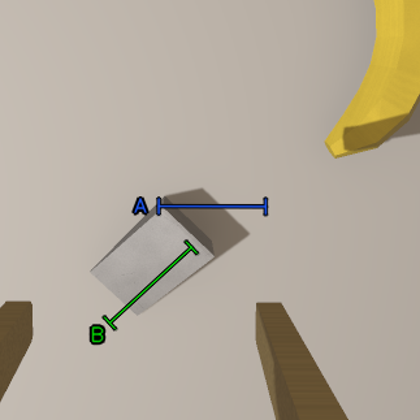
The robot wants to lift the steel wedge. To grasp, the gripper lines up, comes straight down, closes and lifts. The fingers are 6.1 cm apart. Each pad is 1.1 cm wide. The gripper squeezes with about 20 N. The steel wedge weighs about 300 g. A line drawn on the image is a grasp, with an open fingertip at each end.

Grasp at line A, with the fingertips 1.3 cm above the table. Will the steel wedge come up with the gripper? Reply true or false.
false
